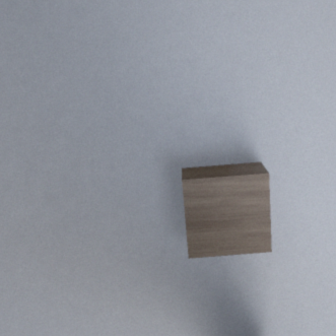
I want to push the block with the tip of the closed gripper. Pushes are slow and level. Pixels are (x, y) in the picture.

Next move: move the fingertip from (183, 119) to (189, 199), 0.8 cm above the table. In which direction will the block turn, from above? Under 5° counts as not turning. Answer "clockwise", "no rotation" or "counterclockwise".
counterclockwise
